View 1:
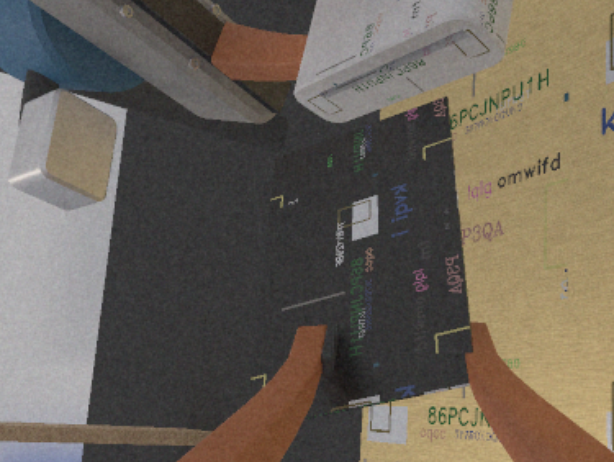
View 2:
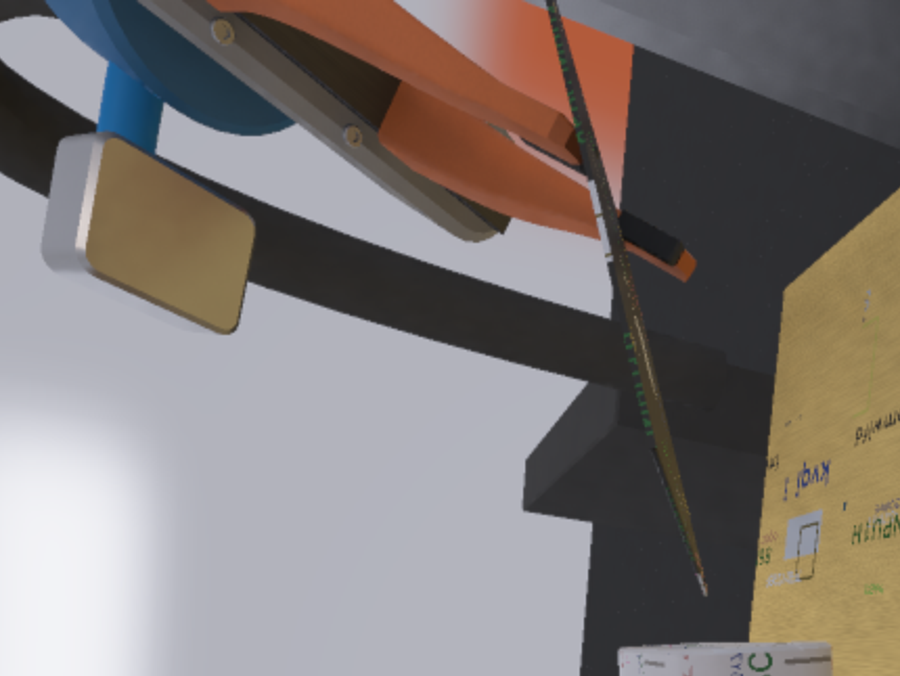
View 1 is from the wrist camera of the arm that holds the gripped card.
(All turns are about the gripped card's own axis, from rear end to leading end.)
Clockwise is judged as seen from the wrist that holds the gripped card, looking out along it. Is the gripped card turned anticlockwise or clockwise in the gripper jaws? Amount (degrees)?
Anticlockwise, 23 degrees
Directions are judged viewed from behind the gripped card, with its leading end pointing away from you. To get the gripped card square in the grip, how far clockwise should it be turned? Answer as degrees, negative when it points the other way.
23
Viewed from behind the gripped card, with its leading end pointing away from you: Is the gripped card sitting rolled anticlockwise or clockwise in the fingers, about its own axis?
Anticlockwise
